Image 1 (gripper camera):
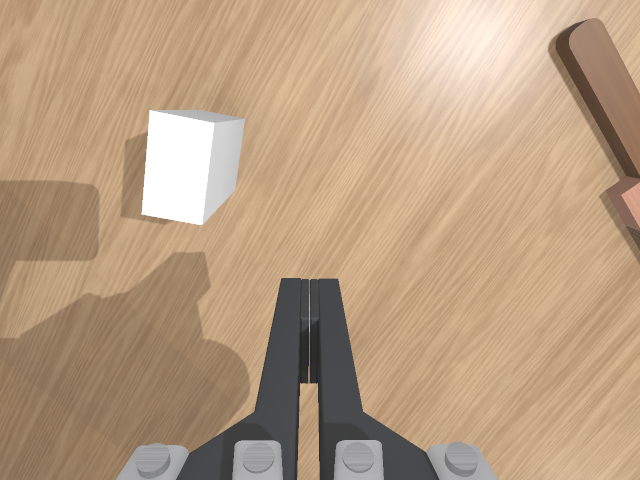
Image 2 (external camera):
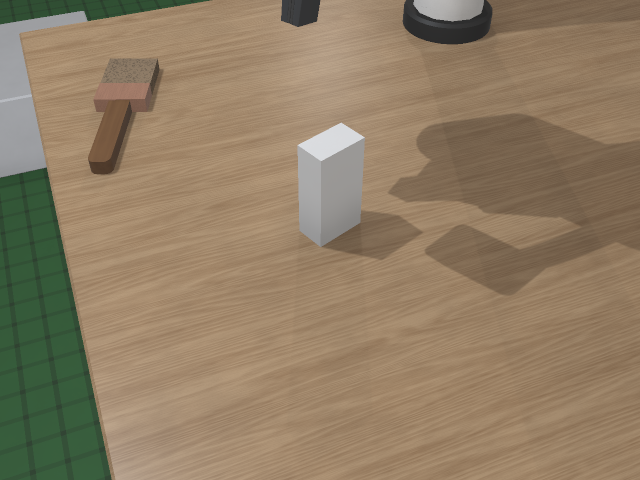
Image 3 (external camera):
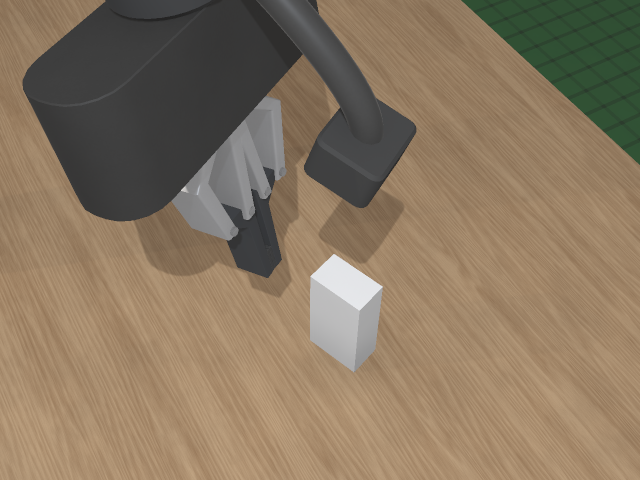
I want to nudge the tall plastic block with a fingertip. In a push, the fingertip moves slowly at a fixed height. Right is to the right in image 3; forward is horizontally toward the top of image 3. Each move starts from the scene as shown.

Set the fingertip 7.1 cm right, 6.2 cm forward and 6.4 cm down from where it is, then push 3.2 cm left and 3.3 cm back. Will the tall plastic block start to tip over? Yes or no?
Yes

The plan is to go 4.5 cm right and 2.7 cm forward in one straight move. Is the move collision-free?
Yes.
